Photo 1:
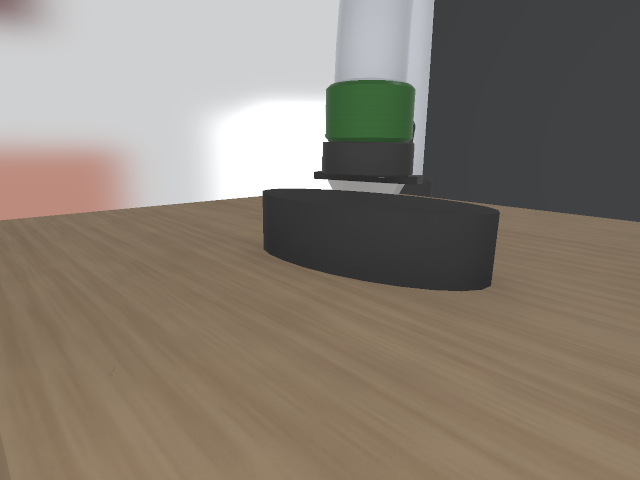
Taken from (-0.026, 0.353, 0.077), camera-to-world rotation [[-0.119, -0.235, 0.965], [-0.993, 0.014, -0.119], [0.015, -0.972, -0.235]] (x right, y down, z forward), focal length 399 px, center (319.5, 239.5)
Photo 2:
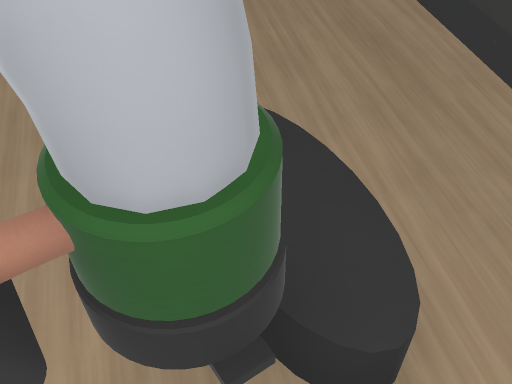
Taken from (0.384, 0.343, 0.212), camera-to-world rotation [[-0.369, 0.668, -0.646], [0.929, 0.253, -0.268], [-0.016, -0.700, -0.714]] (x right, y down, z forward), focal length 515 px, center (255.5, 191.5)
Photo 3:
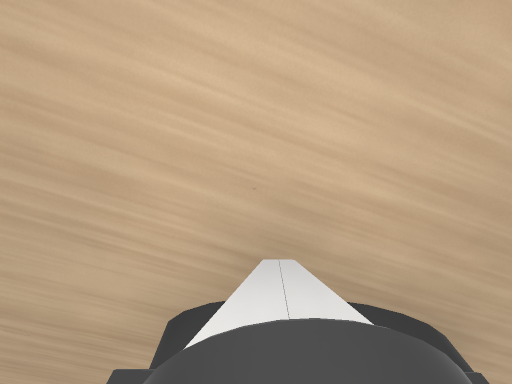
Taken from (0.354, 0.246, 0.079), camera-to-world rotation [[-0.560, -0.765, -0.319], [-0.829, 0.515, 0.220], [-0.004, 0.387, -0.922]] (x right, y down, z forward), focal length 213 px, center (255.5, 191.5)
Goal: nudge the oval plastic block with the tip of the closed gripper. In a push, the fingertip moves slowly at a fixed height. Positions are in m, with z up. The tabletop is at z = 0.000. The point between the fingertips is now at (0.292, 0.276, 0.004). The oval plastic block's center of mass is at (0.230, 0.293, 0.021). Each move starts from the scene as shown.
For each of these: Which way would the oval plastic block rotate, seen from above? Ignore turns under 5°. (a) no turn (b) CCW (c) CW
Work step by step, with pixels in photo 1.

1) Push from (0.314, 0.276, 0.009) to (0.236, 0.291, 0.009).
Center of mass: (362, 230)
Path: (359, 223) to (361, 245)
The line of the push goes through the center of mass.
That leaves almost no lever to turn it.
Answer: a

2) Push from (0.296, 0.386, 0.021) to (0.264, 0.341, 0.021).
Center of mass: (362, 230)
Path: (229, 214) to (288, 221)
The line of the push goes through the center of mass.
That leaves almost no lever to turn it.
Answer: a

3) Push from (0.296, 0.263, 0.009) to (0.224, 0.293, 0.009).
Center of mass: (362, 230)
Path: (379, 227) to (363, 249)
Looking along the push, its line passes 0.002 m left of the center of mass.
That leaves almost no lever to turn it.
Answer: a
